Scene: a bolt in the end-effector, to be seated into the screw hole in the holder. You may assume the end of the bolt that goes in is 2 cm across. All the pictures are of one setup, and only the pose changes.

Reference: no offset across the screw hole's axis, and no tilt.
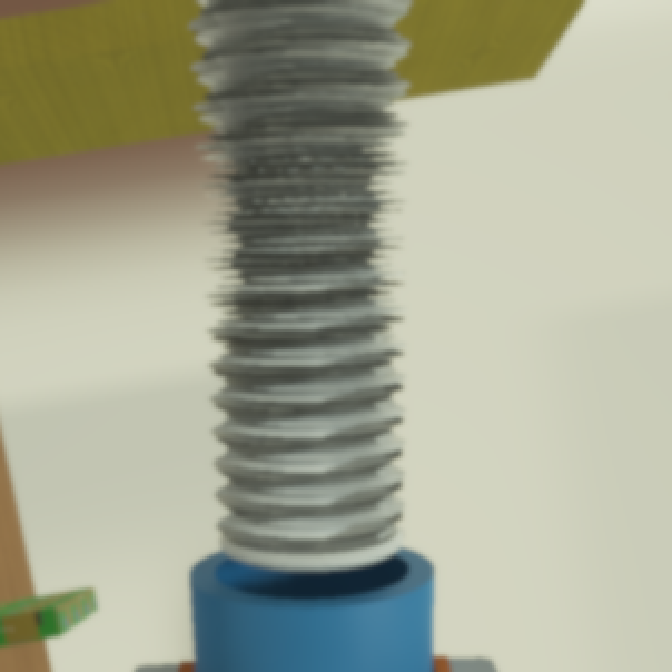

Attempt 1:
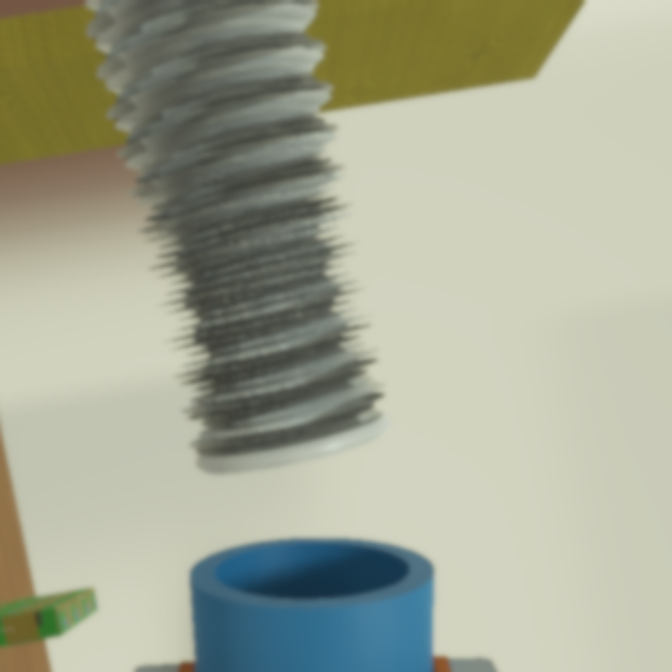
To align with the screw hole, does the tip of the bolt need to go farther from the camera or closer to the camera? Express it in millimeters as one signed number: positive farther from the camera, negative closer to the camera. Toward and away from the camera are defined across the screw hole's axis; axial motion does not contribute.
+5

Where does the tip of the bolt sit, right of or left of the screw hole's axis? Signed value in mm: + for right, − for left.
-1

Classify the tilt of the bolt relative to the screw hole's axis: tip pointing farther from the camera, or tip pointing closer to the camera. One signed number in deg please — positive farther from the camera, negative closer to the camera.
-3
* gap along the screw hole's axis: 14 mm

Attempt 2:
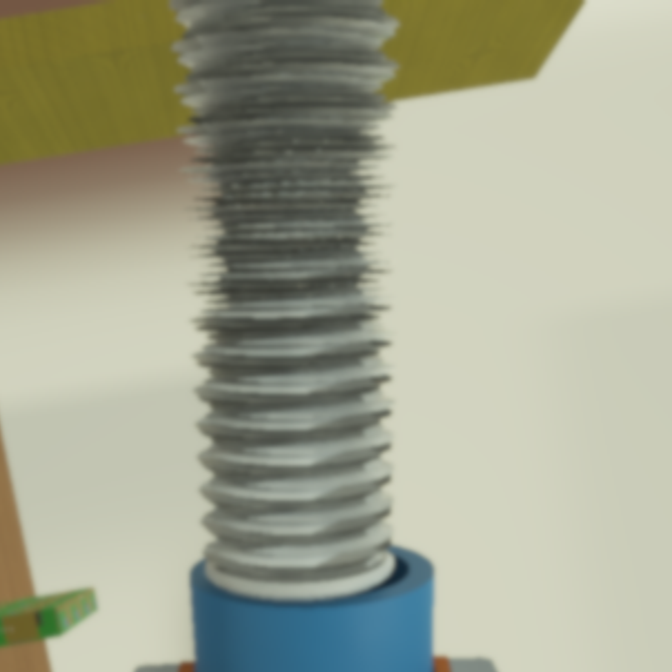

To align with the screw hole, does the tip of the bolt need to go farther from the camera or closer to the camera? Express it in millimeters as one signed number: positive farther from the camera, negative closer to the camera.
+3

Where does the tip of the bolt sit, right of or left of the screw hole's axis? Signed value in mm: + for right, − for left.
-1

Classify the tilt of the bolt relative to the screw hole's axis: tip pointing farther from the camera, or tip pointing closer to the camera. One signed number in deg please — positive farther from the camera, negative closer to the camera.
0
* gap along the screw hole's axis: 0 mm

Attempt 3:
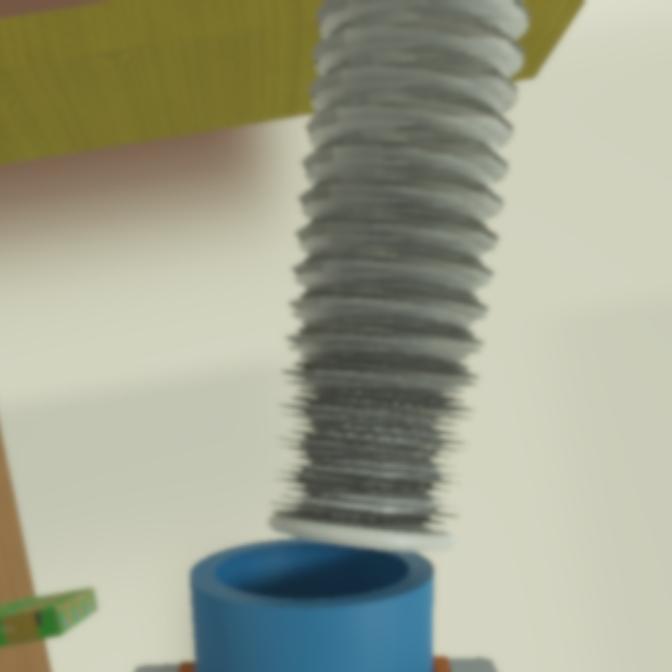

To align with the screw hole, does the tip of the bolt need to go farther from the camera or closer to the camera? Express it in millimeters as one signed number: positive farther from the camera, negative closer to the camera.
+3

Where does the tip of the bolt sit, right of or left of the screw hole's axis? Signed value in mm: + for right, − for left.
+5

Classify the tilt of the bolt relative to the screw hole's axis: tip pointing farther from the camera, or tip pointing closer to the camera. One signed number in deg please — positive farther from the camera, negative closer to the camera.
-11
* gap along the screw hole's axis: 4 mm
